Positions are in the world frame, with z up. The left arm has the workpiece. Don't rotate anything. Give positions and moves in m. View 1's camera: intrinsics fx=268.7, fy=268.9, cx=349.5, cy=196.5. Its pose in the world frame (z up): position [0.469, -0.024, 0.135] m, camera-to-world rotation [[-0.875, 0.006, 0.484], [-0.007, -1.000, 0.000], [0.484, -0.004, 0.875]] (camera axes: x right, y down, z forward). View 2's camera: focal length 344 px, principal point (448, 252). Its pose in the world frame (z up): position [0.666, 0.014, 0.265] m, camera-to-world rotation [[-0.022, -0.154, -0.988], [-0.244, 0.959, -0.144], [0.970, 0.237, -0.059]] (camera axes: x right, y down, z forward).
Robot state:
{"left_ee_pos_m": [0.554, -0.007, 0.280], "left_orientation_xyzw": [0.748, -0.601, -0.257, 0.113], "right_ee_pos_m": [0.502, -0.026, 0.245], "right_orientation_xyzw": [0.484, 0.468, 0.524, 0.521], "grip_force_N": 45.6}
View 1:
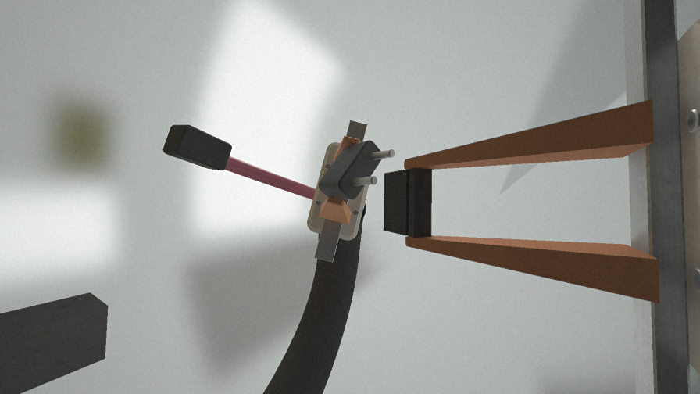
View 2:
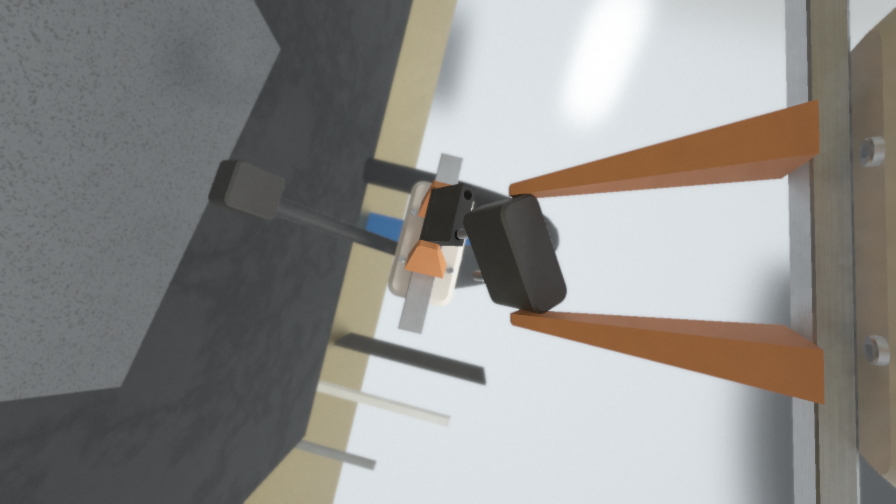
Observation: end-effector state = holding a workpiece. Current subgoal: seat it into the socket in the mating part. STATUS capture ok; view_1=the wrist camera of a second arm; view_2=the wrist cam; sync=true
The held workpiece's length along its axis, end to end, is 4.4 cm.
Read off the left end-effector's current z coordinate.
0.280
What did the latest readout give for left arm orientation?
[0.748, -0.601, -0.257, 0.113]
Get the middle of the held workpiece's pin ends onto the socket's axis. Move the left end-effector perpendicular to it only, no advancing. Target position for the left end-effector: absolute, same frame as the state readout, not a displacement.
[0.555, -0.025, 0.279]
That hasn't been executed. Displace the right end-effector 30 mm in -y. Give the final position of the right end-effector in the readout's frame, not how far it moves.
[0.502, -0.056, 0.245]
